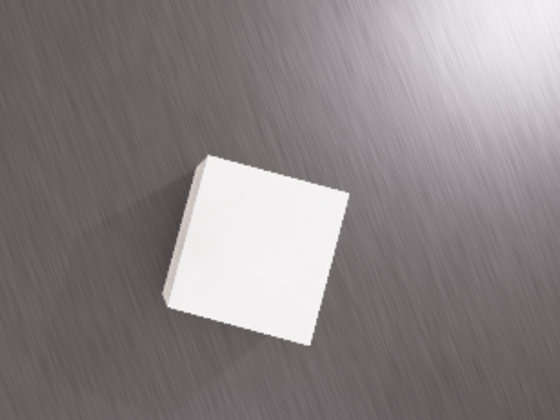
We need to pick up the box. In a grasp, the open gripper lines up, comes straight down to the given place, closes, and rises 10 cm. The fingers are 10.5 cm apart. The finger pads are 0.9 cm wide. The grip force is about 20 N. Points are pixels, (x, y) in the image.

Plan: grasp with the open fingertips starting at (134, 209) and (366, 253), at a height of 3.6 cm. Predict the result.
It's held firmly, and lifts cleanly.
